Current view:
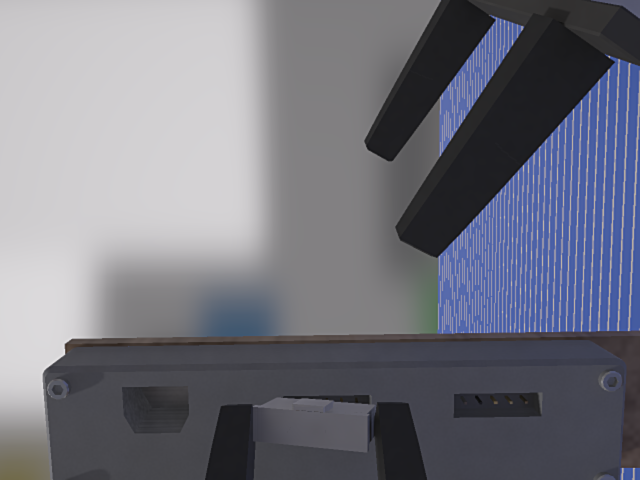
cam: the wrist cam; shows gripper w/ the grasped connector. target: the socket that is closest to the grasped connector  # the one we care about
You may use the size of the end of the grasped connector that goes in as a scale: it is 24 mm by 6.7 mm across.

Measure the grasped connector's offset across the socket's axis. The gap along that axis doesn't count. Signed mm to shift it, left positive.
-0.6 mm
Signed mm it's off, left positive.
0.6 mm
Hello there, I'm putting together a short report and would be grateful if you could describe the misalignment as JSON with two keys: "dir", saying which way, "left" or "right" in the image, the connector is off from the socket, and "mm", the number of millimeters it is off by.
{"dir": "left", "mm": 0.6}
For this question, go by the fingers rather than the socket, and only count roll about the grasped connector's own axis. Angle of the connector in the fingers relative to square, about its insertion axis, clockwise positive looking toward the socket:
+2°
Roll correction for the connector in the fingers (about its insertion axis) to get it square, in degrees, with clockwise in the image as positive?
-2°
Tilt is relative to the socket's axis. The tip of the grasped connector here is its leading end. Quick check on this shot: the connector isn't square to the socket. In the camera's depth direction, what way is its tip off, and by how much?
Away from the camera, 15°
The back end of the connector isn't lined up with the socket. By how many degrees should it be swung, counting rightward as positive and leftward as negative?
+16°
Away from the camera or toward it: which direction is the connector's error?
Toward the camera.
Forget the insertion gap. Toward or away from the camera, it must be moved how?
Away from the camera
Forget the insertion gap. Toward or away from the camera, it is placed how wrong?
Too much toward the camera
